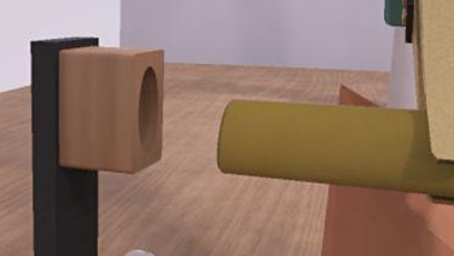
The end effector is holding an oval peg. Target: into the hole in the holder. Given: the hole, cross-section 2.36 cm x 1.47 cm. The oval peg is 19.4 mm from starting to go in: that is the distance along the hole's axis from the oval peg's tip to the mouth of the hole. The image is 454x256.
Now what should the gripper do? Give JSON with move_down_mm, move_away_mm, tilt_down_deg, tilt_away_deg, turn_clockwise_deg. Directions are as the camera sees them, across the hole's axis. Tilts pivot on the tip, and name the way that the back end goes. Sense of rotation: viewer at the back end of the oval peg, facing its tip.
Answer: {"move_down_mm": -5.2, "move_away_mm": -8.2, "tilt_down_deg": 0, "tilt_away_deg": 4, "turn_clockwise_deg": -25}
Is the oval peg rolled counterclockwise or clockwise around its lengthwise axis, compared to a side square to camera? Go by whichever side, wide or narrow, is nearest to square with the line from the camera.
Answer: Clockwise
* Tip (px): [224, 135]
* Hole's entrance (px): [148, 110]
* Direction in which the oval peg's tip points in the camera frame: [-0.90, -0.10, 0.44]
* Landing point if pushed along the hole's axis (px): [157, 129]
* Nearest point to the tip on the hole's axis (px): [217, 115]
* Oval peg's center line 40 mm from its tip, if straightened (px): [378, 148]
